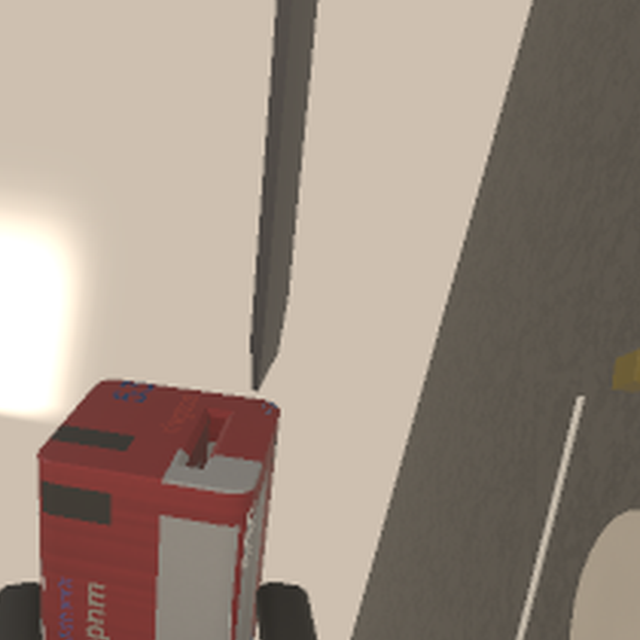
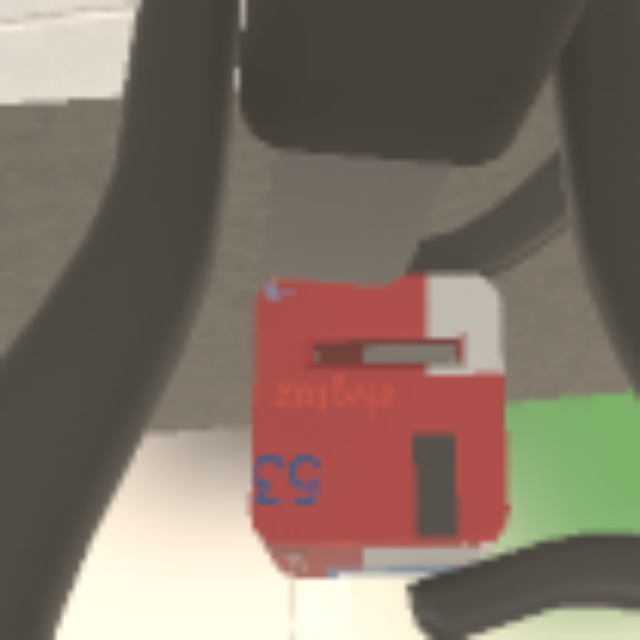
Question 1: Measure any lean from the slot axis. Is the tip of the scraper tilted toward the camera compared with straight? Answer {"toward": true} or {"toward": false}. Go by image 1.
{"toward": false}
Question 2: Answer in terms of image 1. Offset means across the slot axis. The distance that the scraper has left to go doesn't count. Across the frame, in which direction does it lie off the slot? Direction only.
right
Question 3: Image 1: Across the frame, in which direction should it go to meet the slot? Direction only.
left
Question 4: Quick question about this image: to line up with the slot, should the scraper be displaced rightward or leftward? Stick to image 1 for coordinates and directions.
It should be displaced leftward.
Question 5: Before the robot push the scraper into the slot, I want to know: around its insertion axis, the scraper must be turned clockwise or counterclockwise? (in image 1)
Counterclockwise
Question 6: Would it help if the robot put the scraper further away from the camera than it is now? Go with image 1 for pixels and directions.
No
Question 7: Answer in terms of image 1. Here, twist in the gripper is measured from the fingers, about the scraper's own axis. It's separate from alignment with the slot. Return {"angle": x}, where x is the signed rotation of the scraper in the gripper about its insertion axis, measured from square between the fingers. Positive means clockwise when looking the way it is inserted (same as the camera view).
{"angle": 4}
